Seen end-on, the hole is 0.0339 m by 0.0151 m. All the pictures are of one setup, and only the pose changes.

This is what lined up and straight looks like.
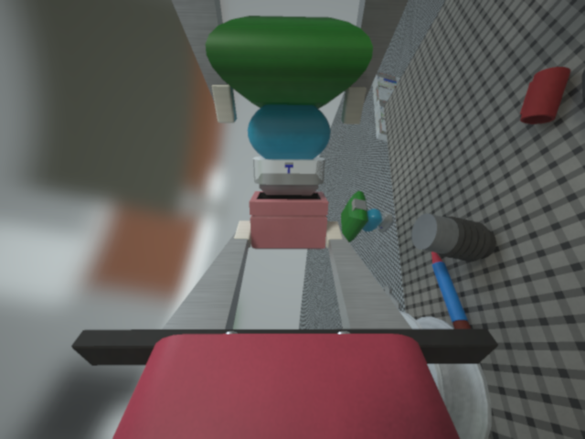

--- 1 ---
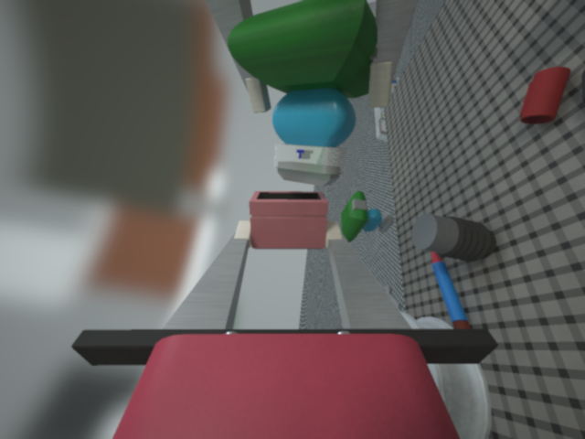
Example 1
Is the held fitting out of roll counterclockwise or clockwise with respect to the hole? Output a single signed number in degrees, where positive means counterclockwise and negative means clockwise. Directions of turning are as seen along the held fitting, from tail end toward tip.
-34

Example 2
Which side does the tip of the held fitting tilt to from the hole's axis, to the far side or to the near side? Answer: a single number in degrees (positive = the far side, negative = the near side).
-4

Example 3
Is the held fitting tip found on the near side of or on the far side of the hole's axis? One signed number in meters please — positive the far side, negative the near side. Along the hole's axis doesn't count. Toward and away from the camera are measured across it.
-0.0016

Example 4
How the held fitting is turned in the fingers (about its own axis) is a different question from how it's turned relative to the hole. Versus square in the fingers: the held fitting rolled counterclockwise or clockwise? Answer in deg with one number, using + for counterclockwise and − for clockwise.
-7

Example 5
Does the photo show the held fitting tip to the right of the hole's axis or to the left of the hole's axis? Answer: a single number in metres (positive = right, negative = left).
+0.0096
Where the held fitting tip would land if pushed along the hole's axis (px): (306, 196)

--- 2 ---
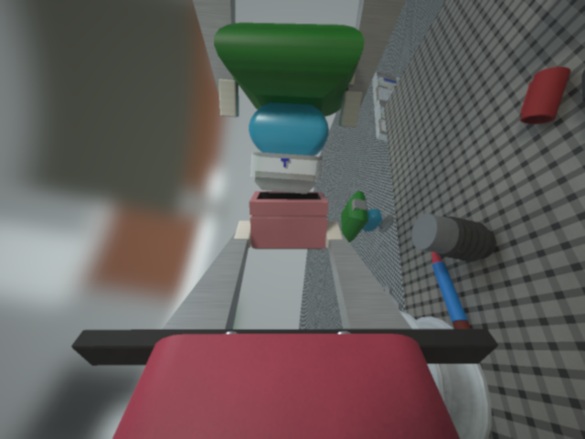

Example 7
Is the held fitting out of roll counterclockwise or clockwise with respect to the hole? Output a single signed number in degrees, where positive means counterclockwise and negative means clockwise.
-6

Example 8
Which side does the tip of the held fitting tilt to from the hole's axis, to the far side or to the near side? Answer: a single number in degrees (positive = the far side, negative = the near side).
-13

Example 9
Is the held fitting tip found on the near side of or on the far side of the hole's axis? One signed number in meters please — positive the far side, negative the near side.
-0.0023

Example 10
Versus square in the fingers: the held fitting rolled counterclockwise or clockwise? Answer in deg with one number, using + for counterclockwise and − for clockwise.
-6

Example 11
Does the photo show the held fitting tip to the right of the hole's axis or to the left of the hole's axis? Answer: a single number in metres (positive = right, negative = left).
-0.0020
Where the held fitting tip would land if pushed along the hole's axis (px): (285, 196)

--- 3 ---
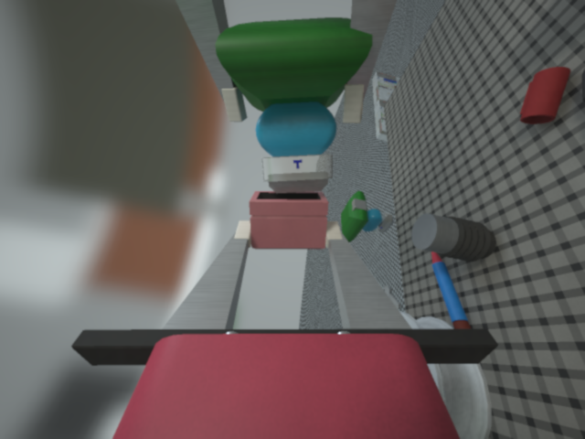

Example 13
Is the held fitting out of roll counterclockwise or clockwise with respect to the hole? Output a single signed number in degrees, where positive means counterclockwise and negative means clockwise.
-1

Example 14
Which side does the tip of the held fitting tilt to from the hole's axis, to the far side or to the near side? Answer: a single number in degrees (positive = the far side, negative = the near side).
-7

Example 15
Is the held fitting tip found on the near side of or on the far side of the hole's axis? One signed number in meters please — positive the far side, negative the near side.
-0.0002

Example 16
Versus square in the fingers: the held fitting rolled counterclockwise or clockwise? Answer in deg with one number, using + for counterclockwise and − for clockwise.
+17

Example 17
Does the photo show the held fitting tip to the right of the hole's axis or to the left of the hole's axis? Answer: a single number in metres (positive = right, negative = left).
+0.0052
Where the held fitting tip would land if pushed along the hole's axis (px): (298, 196)
